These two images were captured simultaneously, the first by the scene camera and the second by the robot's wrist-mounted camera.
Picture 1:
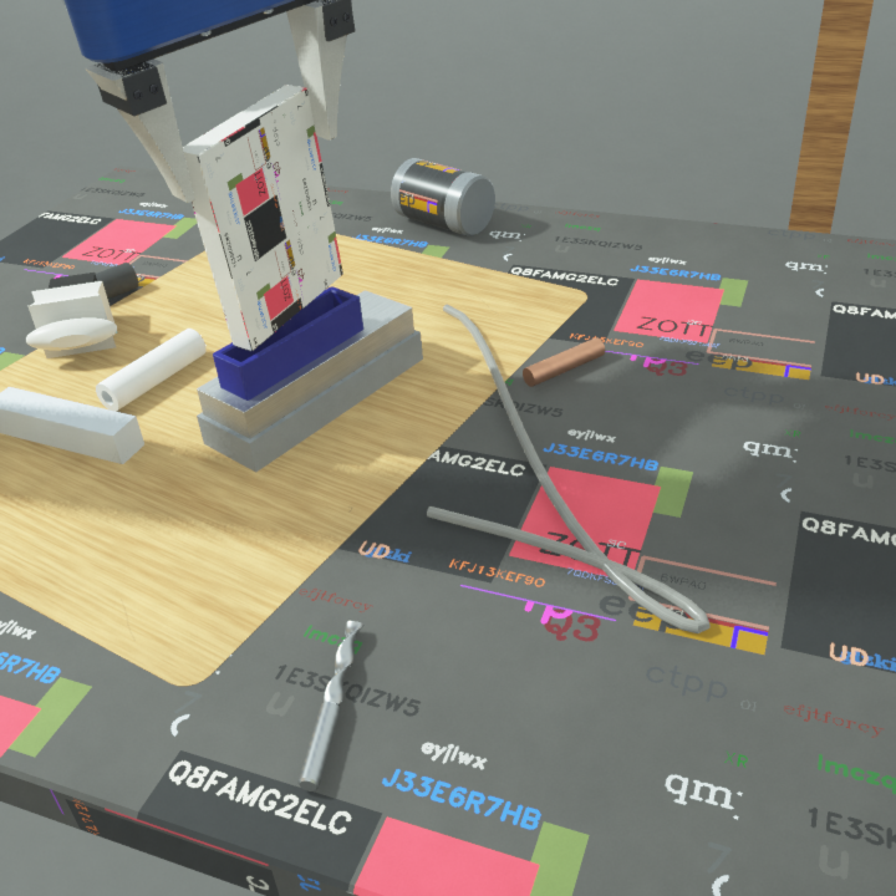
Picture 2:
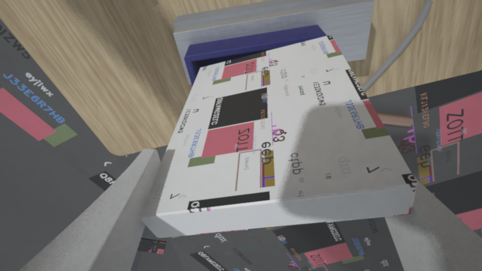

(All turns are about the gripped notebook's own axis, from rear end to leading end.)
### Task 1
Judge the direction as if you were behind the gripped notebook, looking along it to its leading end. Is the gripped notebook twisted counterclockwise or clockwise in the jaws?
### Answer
Counterclockwise
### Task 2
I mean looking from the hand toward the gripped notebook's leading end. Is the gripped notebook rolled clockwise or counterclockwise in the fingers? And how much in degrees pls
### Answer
Counterclockwise, 15.1°
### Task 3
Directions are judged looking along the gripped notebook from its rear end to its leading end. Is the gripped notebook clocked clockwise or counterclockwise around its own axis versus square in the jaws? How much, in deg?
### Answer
Counterclockwise, 15.1°
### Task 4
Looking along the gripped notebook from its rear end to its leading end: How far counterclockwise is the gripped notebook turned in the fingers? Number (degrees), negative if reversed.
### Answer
15.1
